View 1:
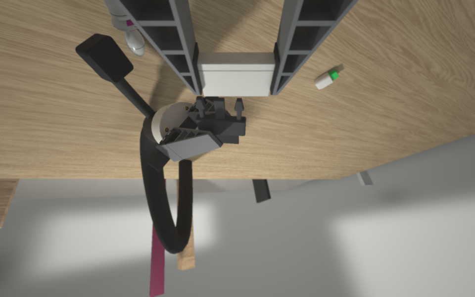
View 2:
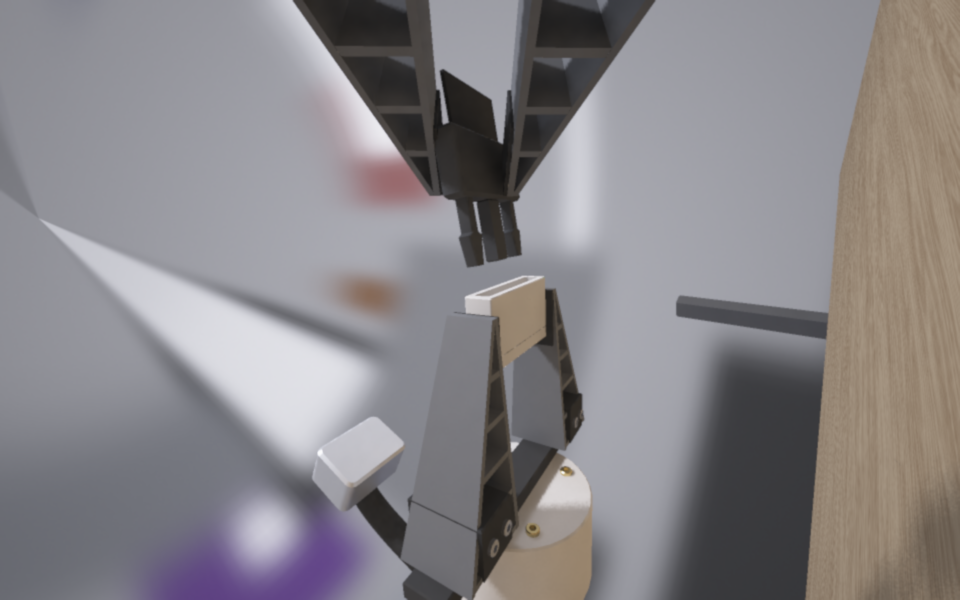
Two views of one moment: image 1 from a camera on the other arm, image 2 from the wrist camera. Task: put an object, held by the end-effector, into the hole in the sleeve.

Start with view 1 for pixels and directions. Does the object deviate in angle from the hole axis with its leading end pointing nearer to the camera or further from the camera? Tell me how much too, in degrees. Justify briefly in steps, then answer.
Leading end at x=218, y=98
30 mm back along its center line: x=221, y=126
If it were straight, that would be at x=221, y=122
The difference has a component of 4.2 px nearer to the camera
At about 0.95 px/mm, that's 4.2 / 0.95 = 4.4 mm
Its rear end leans asin(4.4 / 30) = 8° that way, so its leading end points further from the camera
Final answer: further, 8 degrees
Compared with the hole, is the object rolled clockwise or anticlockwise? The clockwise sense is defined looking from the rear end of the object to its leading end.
anticlockwise
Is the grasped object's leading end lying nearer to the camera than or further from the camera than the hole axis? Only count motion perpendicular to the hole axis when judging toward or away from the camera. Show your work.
View 1: leading end at x=218, y=98, hole at x=236, y=91
View 2: leading end at x=497, y=260, hole at x=509, y=285
Let g be the gap along the axis, d the offset away from view 1's camera, and s the offset to the right in view 1
s ≈ -12.3 mm
In view 1 it looks 5.4 mm out along the axis: 0.71 g - 0.71 d - 0.05 s = 5.4
In view 2 it looks 7.9 mm out along the axis: 0.98 g - 0.09 d + 0.15 s = 7.9
Solving: g = 10.3 mm, d = 3.5 mm
Final answer: further
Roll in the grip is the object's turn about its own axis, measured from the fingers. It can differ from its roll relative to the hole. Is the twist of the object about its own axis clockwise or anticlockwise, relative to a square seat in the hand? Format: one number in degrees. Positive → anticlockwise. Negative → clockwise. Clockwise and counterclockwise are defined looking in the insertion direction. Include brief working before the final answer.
Across its leading end, its midline runs from x=196, y=97 to x=241, y=99
Square in the fingers, that would run from x=201, y=90 to x=238, y=107
So it's rolled about 29° clockwise
Final answer: -29
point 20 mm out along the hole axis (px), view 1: x=236, y=110
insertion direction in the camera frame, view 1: [0.00, -0.46, -0.89]
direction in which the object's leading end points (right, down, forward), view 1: [-0.01, -0.59, -0.81]
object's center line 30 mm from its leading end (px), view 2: x=481, y=163
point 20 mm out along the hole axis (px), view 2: x=507, y=227
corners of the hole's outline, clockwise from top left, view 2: x=473, y=295, x=525, y=276, x=538, y=277, x=488, y=296
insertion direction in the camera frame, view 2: [0.05, 0.98, 0.21]
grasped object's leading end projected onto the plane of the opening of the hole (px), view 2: x=498, y=292
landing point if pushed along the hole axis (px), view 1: x=217, y=88
